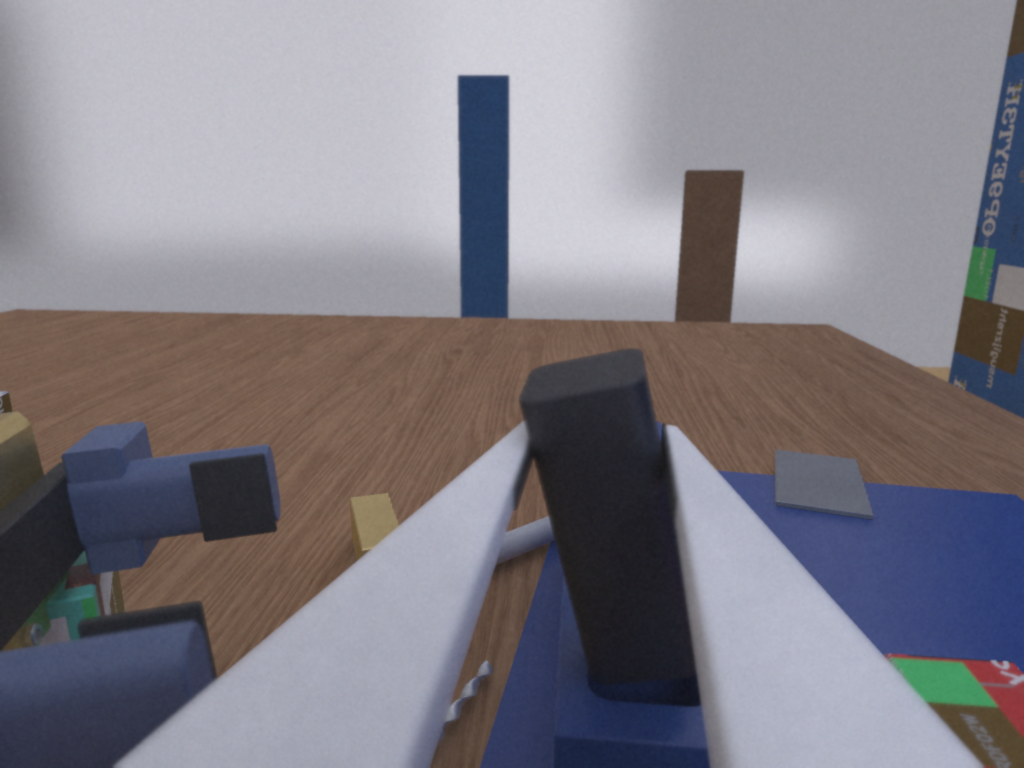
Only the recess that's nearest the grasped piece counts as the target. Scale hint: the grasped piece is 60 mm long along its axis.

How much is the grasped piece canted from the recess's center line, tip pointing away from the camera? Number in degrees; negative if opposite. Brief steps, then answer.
If it were straight, the grasped piece would be seen about 55° from end-on
It's seen about 52° from end-on
Its rear end leans 55 - 52 = 3° towards the camera, so its tip points away from the camera
Answer: 3

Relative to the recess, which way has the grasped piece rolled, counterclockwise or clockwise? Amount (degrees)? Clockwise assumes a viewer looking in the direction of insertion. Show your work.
Across its tip, its midline runs from (590, 649) to (699, 637)
Matched to the recess, that would run from (590, 651) to (698, 636)
So it's rolled about 3° clockwise
Answer: clockwise, 3°

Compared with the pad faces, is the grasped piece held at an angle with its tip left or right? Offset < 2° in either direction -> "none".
right

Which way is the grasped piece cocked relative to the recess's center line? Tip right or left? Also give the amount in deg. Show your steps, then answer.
Tip at (644, 643)
50 mm back along its center line: (594, 424)
If it were straight, that would be at (659, 415)
The difference has a component of 63.4 px left
At about 5.35 px/mm, that's 63.4 / 5.35 = 11.9 mm
Its rear end leans asin(11.9 / 50) = 14° that way, so its tip points right
Answer: right, 14°

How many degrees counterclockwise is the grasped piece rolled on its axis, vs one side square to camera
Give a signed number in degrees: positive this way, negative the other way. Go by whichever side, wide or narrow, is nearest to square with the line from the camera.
-7
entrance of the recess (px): (645, 663)
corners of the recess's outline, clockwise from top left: (587, 625), (695, 632), (714, 709), (587, 699)
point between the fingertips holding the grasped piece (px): (600, 429)
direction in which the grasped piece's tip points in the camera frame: [0.24, 0.93, 0.27]
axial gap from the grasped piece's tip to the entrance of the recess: 4.7 mm
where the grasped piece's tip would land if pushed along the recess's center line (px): (642, 663)
